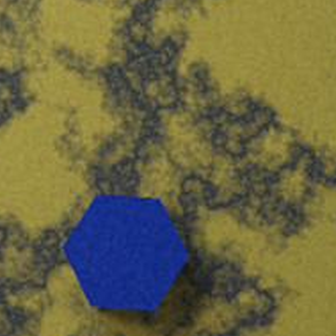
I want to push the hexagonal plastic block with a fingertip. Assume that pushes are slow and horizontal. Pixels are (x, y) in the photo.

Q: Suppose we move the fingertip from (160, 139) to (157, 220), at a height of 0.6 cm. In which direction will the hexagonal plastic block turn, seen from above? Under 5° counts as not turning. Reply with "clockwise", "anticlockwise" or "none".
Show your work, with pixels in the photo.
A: In the photo, it goes mostly down.
The center of mass is at (124, 251).
The push's line passes right of the center of mass.
Pushing down, right of the center of mass, turns it clockwise.
Answer: clockwise
